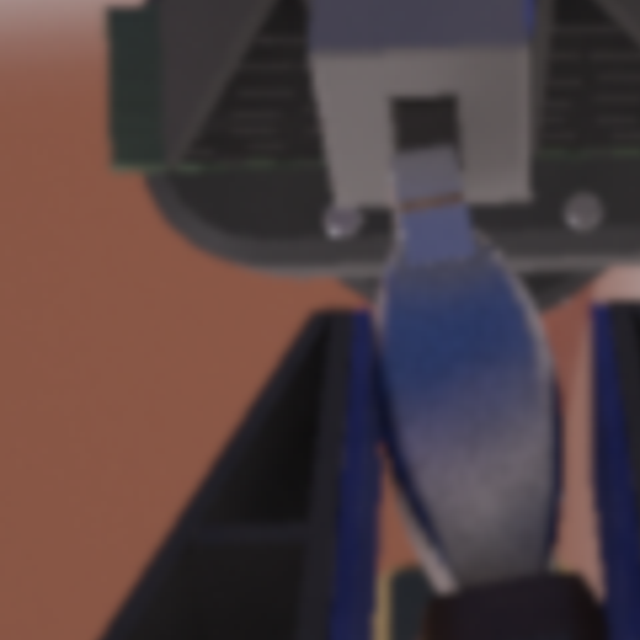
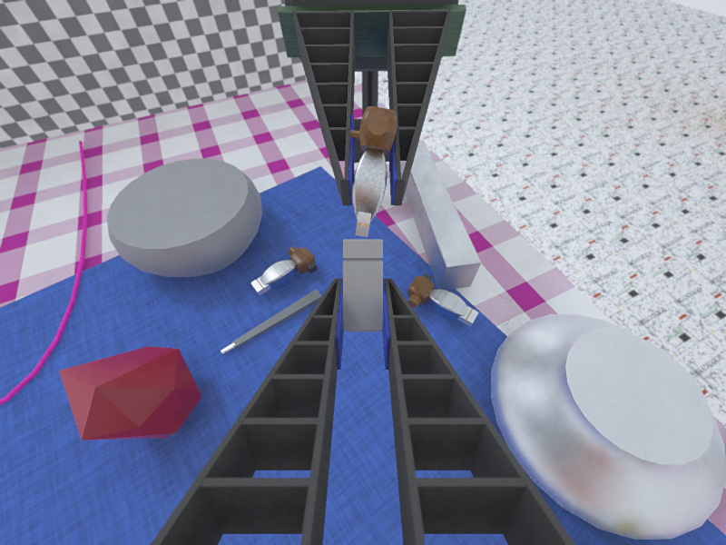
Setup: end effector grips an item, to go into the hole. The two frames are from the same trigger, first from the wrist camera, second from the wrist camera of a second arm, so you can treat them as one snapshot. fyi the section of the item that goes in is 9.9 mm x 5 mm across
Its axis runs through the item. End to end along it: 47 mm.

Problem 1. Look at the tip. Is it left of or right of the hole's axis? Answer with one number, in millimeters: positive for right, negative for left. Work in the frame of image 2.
-0.5

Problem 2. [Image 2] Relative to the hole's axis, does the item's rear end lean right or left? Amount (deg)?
Right, 8.9 degrees

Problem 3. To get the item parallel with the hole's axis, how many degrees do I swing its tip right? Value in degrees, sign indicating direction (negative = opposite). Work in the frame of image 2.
8.9

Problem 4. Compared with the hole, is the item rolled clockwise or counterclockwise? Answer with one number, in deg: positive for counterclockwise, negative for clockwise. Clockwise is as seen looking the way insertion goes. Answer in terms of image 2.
-0.8

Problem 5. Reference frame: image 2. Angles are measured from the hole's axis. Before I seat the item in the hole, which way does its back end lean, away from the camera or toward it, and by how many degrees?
Toward the camera, by 6.7 degrees.

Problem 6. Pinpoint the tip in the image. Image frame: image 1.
(422, 178)

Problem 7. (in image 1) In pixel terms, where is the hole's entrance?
(426, 134)

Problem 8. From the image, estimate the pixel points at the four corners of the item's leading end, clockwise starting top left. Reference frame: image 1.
(388, 155), (451, 144), (453, 200), (394, 210)

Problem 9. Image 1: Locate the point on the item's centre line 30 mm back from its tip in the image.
(494, 553)

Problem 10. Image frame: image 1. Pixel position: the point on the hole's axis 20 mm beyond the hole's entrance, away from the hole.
(429, 369)

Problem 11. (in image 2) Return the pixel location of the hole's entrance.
(363, 240)

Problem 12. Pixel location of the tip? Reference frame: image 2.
(361, 235)

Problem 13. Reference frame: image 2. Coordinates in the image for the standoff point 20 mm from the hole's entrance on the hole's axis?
(363, 192)

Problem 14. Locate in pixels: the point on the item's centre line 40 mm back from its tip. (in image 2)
(377, 133)

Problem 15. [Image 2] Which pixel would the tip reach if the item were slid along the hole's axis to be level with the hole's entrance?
(361, 240)

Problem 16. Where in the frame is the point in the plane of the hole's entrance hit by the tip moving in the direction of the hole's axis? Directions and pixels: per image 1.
(422, 158)
